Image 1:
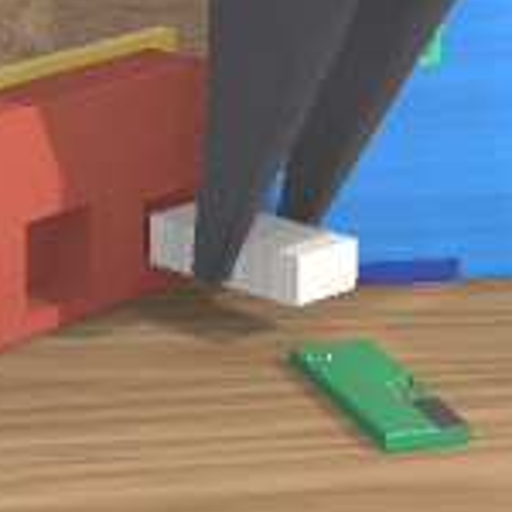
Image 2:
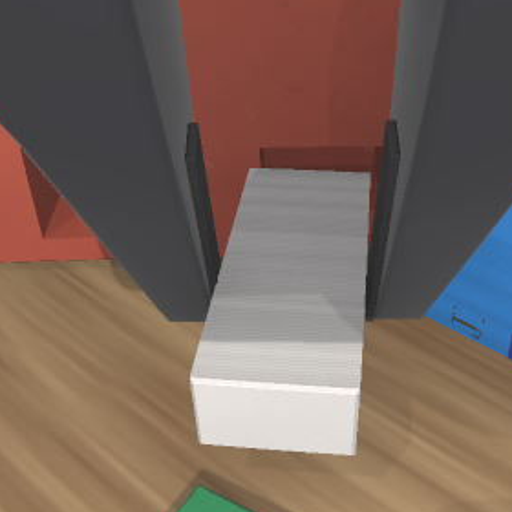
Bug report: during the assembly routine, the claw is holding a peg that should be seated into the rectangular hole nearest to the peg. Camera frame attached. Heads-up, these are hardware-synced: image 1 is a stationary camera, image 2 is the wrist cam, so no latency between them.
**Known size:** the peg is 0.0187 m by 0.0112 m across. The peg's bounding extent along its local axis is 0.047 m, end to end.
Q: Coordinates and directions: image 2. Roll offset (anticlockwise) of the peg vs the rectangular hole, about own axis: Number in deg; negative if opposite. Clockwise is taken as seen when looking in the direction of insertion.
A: 0

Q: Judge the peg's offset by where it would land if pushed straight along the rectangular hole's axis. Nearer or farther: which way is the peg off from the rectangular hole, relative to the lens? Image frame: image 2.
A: Farther

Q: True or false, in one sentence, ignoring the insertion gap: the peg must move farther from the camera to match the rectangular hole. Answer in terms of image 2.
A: False, it must not move farther from the camera.

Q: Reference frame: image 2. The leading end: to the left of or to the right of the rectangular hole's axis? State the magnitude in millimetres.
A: left, 2.2 mm

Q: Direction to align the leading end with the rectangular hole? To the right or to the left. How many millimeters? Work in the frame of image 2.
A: right, 2.2 mm

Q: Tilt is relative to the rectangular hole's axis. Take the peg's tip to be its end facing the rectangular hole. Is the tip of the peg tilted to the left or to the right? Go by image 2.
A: The tip is tilted to the right.

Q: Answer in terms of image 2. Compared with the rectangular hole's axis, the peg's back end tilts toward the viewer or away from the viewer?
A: toward

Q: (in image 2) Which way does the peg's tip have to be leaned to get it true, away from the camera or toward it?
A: Toward

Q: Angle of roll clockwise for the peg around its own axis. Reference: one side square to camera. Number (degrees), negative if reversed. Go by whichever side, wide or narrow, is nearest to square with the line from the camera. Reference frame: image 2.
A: -7
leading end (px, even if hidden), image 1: [178, 230]
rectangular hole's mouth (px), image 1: [171, 219]
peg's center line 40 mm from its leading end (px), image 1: [306, 266]
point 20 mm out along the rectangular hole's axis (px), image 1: [240, 237]
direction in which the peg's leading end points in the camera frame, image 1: [-0.71, -0.26, 0.66]
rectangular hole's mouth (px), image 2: [322, 179]
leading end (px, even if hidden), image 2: [310, 199]
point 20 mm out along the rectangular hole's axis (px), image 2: [328, 256]
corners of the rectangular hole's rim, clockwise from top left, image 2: [259, 147], [385, 146], [381, 210], [262, 212]
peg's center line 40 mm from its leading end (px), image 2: [281, 379]
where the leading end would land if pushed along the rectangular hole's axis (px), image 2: [309, 186]
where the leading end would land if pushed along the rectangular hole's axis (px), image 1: [165, 226]

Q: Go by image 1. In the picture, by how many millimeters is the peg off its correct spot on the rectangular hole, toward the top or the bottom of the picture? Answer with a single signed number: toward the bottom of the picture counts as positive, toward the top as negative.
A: +2.1 mm

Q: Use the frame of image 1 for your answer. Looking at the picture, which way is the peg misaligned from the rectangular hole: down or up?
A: Down
